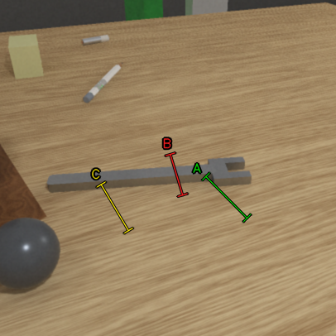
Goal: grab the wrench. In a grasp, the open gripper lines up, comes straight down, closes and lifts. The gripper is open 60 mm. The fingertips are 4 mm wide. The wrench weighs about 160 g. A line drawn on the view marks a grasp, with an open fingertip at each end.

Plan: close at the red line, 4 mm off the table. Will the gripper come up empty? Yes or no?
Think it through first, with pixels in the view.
Open fingertips: [170, 154] and [182, 195]
Way in: clear.
The fingers overlap it by 4 mm from their tips.
Width at the pads: 13 mm
Once gripped, the pads press on it head-on.
Weight: about 160 g
Center of mass: [159, 176], 14 mm horizontally from the middle of where it's gripped
The pads can hold that.
Answer: No
